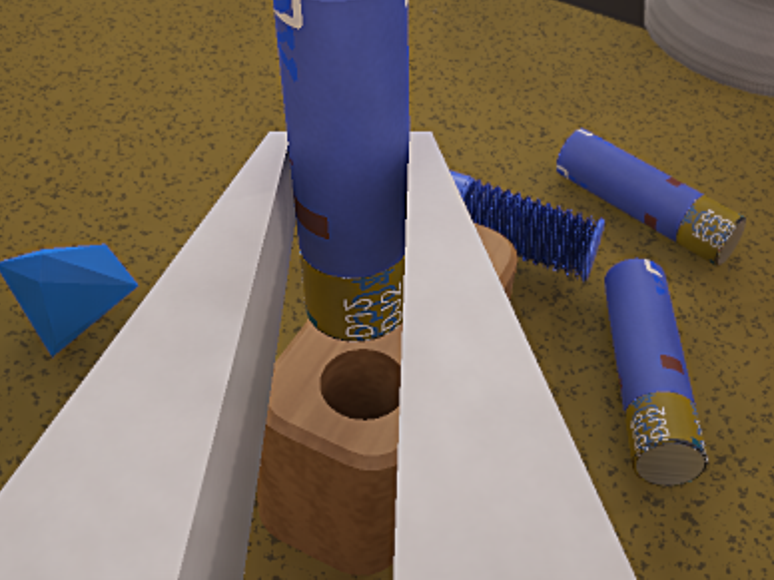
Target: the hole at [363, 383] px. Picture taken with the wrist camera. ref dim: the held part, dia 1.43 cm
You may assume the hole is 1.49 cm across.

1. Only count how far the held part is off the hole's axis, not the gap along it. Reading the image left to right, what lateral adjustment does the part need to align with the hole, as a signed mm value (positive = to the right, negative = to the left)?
+1.6 mm

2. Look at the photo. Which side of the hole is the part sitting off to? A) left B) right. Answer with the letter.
A

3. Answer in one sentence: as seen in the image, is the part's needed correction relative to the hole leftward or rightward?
Its needed correction is rightward.

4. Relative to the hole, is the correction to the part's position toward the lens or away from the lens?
Away from the lens

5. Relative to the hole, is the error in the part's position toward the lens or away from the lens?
Toward the lens

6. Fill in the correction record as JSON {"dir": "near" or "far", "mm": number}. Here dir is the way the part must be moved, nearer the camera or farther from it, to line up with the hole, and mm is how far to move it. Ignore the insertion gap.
{"dir": "far", "mm": 15.8}

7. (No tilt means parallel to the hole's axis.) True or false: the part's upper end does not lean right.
true

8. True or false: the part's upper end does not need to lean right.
false
